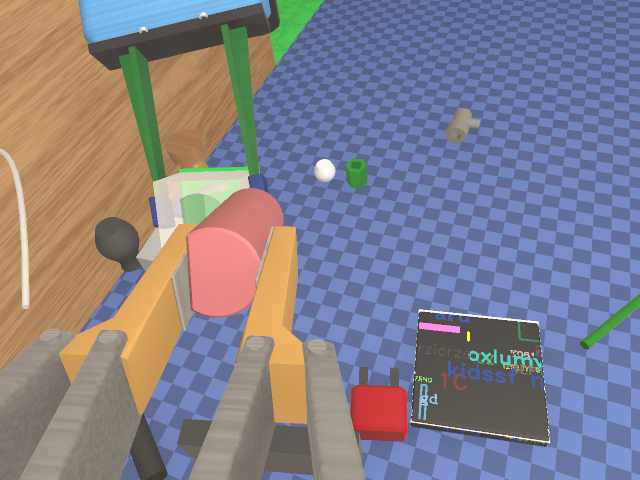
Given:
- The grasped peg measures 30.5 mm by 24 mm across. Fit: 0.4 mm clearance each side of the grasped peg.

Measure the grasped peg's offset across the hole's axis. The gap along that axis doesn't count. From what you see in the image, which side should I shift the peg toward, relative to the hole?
The left

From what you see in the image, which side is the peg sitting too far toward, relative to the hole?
The right

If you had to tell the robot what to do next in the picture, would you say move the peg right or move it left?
I'd say move it left.

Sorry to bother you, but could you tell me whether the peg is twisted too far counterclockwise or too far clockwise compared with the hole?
Clockwise

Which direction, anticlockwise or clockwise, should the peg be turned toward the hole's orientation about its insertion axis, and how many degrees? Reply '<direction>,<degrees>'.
anticlockwise,3

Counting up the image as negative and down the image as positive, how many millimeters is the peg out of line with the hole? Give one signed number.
-5.5 mm

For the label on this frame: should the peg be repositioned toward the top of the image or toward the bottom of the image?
Bottom

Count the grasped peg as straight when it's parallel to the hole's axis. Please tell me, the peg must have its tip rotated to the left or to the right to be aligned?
To the right.

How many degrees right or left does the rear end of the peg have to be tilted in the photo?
4° left.

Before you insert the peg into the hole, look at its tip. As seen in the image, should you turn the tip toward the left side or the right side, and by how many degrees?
The right side, 4 degrees
